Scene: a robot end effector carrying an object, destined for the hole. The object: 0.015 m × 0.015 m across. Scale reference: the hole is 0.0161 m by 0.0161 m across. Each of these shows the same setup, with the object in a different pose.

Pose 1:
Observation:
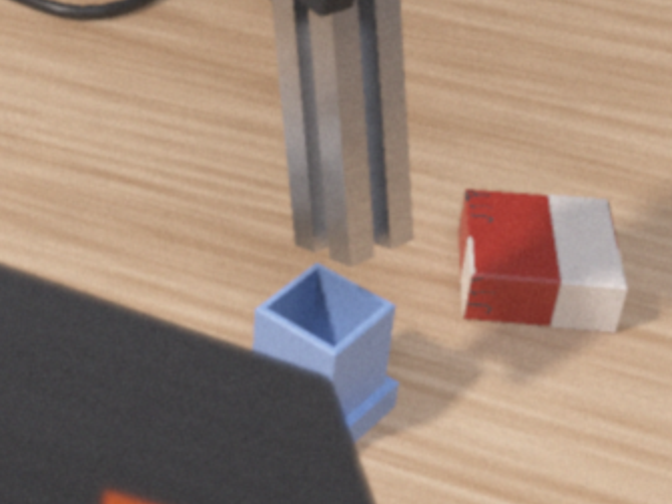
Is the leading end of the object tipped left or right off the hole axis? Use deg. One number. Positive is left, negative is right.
-10
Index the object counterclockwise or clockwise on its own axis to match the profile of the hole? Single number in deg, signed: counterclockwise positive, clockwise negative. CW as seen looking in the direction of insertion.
11
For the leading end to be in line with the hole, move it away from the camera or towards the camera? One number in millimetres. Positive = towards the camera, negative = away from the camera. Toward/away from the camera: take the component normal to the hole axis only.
-1.1
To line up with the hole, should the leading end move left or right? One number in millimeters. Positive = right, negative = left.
-3.9
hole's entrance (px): (325, 305)
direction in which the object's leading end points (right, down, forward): [0.13, 0.91, 0.40]
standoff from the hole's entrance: 16.7 mm

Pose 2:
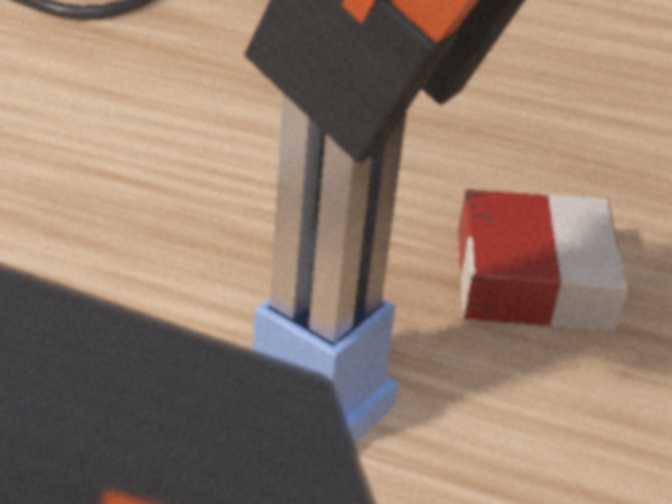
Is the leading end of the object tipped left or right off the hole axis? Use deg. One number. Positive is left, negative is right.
0
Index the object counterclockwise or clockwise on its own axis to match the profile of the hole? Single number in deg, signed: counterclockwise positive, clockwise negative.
0
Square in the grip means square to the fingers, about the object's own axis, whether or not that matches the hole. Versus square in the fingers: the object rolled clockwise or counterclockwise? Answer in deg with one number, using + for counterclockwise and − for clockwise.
0
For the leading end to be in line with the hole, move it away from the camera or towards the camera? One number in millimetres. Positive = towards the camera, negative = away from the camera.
0.1
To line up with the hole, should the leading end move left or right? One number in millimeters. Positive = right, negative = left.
0.0
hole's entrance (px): (325, 305)
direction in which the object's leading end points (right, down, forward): [0.01, 0.77, 0.64]
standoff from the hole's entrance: 0.5 mm

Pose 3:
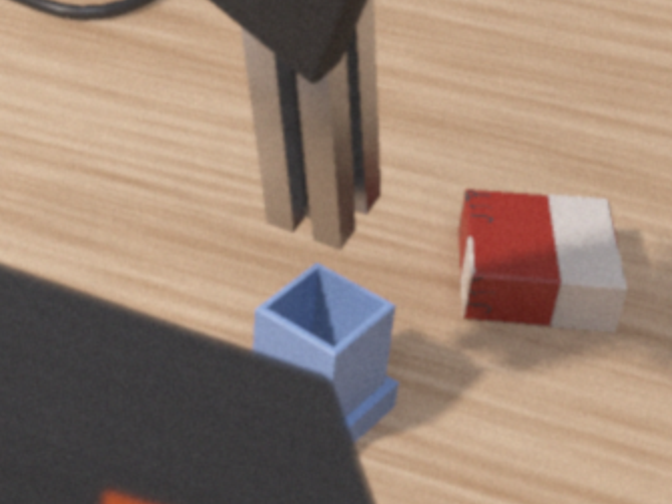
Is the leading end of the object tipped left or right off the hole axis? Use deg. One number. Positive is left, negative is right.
-7
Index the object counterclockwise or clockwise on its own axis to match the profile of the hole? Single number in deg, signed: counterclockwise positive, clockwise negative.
-8
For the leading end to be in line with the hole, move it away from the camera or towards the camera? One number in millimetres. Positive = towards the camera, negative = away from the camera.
1.5
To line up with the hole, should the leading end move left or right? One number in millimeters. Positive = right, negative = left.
1.9
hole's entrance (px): (325, 305)
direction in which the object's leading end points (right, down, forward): [0.15, 0.67, 0.73]
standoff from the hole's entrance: 21.6 mm

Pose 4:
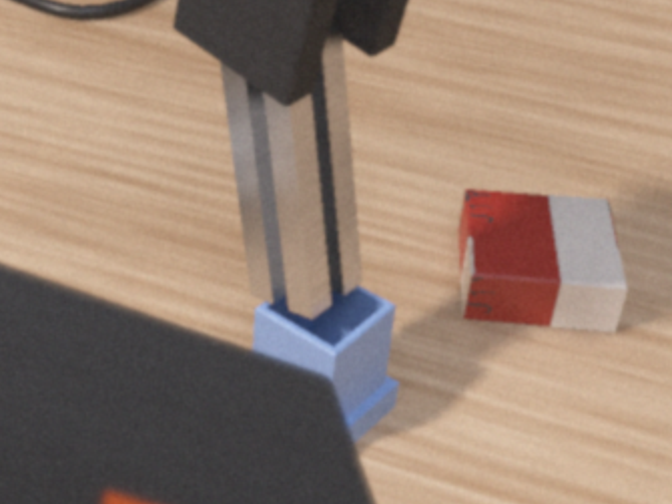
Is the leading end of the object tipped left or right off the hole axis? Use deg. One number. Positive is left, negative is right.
-9
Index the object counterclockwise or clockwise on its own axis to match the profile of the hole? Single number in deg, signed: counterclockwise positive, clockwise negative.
1
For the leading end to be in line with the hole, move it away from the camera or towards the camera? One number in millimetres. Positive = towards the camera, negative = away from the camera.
2.2
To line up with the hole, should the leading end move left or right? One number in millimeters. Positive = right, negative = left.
3.9
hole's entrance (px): (325, 305)
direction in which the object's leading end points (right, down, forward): [0.15, 0.86, 0.49]
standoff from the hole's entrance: 1.9 mm

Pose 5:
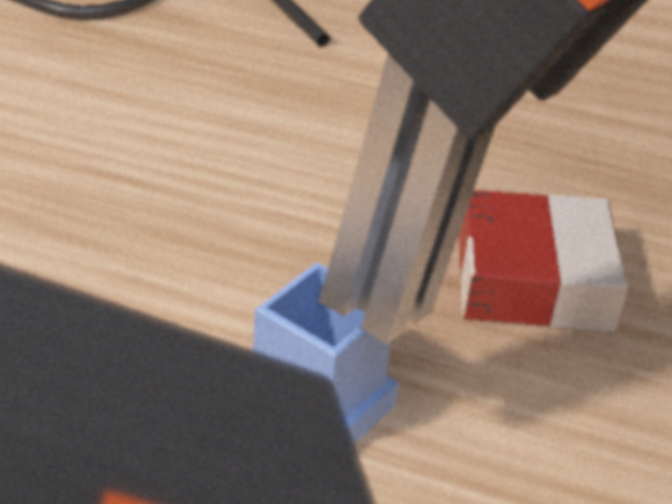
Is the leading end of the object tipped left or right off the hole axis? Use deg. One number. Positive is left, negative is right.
8
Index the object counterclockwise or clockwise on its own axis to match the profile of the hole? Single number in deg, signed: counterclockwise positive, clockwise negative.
-1
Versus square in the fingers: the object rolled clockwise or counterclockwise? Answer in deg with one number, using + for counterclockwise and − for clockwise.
0
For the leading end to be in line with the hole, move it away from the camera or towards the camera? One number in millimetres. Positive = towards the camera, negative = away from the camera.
-6.5
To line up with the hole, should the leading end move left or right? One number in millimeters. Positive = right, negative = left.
-9.1
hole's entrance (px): (325, 305)
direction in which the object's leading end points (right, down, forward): [-0.15, 0.81, 0.57]
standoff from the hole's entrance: 6.9 mm

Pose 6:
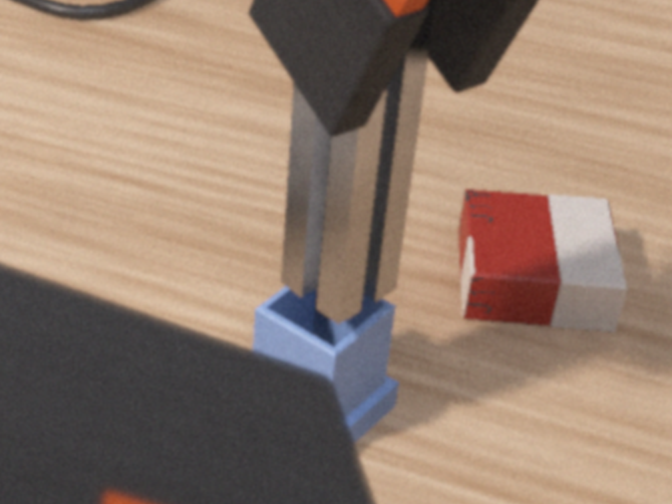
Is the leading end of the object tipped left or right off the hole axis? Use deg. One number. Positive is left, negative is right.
0
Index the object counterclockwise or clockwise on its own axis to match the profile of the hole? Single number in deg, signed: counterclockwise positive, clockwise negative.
8
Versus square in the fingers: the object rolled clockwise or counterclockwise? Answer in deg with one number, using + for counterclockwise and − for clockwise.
9
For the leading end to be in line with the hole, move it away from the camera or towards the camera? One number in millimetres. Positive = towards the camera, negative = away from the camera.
-1.3
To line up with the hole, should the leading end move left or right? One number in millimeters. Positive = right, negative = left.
-1.9
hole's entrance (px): (325, 305)
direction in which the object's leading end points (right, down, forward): [0.01, 0.77, 0.64]
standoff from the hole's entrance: 6.4 mm

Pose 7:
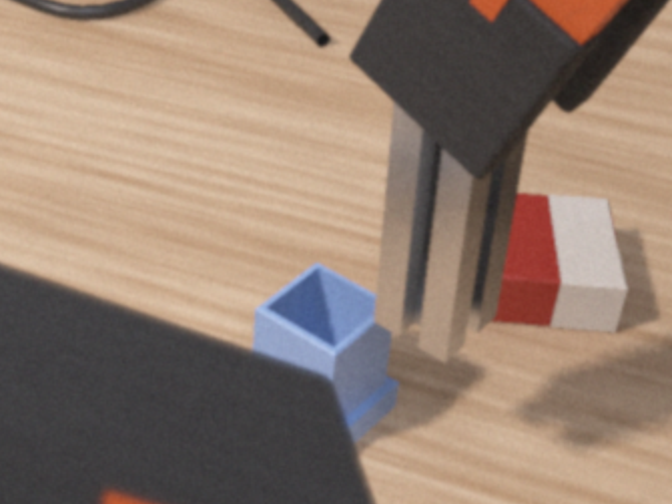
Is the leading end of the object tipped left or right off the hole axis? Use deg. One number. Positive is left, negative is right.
-2
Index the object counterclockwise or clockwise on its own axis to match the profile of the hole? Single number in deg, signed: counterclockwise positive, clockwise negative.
1
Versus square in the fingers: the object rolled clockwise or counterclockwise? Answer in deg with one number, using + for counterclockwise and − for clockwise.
0
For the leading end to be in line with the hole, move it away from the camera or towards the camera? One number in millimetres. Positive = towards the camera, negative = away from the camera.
-11.3
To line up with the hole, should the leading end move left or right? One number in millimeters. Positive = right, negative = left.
-19.6
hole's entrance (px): (325, 305)
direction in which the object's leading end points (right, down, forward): [0.04, 0.75, 0.66]
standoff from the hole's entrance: 10.4 mm
